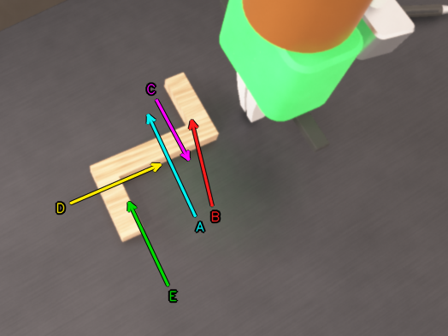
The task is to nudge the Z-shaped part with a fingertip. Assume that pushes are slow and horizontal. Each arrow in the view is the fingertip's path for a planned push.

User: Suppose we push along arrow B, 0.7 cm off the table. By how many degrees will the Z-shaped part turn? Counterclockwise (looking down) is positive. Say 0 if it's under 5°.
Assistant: 22

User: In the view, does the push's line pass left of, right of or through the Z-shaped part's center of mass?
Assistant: Right of it

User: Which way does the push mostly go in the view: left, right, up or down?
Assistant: up
